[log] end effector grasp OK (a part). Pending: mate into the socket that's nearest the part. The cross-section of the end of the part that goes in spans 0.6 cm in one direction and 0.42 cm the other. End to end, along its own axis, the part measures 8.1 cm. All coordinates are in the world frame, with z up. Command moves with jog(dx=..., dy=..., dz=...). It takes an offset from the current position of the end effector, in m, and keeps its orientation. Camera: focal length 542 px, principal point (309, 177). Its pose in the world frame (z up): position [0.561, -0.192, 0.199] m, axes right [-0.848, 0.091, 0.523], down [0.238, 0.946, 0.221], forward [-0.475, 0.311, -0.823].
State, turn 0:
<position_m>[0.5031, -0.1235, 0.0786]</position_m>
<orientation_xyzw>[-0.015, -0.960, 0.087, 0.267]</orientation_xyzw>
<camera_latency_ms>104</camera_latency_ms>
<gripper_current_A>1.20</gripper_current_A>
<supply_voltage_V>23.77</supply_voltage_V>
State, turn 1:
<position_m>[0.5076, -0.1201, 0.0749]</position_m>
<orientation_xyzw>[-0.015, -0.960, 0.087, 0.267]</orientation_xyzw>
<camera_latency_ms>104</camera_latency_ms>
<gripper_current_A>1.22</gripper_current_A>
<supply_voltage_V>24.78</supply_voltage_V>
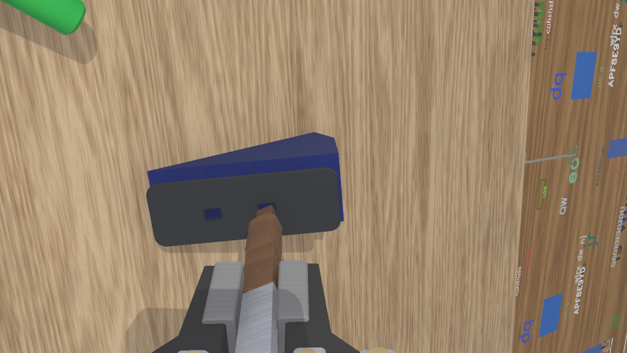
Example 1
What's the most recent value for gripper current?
1.22 A
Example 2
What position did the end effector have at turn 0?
[0.5031, -0.1235, 0.0786]
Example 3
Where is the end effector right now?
[0.5076, -0.1201, 0.0749]
